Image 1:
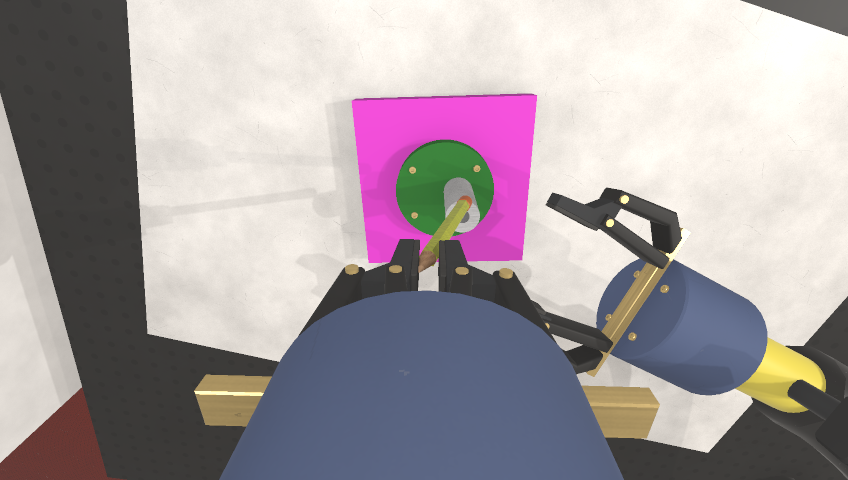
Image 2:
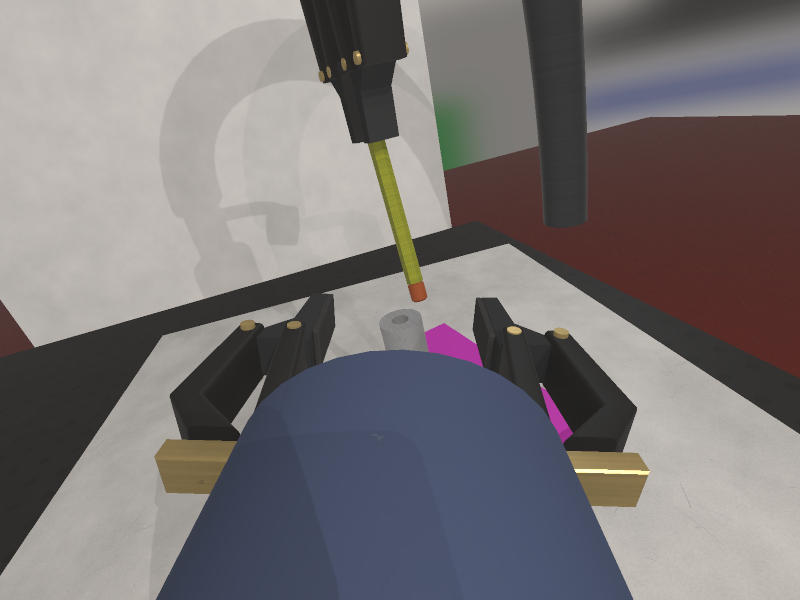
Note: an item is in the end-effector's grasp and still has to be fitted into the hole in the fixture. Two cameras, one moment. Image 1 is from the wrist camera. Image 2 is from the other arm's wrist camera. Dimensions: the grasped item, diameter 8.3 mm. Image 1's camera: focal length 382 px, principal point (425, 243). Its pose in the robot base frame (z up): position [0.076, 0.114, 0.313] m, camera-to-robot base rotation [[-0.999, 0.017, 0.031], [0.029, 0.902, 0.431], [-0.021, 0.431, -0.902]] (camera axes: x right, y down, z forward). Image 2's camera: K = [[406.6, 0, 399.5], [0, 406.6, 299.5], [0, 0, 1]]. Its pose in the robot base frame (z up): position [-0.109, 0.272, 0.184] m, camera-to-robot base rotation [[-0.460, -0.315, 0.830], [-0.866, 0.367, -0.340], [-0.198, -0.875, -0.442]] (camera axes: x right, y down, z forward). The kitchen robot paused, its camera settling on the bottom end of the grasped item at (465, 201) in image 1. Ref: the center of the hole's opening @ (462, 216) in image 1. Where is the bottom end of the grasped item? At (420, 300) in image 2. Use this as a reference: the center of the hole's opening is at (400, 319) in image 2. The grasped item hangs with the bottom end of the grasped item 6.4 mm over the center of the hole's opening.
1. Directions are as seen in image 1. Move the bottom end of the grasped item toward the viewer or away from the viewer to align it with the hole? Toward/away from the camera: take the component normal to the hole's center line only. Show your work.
Image 1: leading end at (465, 201), hole at (462, 216)
Image 2: leading end at (420, 300), hole at (400, 319)
Let g be the gap along the axis, d the offset away from image 1's camera, and s the offset to the right in image 1
s ≈ 3.8 mm
In image 1 it looks -8.9 mm out along the axis: 0.37 g + 0.93 d - 0.02 s = -8.9
In image 2 it looks 7.3 mm out along the axis: 0.88 g - 0.26 d - 0.4 s = 7.3
Solving: g = 6.5 mm, d = -12.1 mm
Answer: away
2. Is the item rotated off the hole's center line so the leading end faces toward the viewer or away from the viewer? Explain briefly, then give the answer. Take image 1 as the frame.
Leading end at (465, 201)
50 mm back along its center line: (446, 229)
If it were straight, that would be at (473, 234)
The difference has a component of 8.9 px toward the viewer
At about 1.84 px/mm, that's 8.9 / 1.84 = 4.8 mm
Its rear end leans asin(4.8 / 50) = 6° that way, so its leading end points away from the viewer
Answer: away
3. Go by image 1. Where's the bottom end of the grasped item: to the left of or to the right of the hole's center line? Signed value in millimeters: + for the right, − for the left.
3.8
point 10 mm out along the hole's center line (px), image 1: (463, 222)
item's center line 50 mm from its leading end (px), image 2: (393, 203)
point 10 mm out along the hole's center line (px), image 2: (396, 302)
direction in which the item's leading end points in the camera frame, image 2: [0.27, 0.94, 0.19]
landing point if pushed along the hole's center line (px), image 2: (422, 311)
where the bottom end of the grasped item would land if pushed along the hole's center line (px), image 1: (465, 198)
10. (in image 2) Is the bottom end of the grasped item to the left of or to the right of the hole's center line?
right
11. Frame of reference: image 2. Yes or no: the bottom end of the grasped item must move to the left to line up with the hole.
yes
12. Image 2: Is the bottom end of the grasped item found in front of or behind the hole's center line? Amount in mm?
behind, 3.8 mm
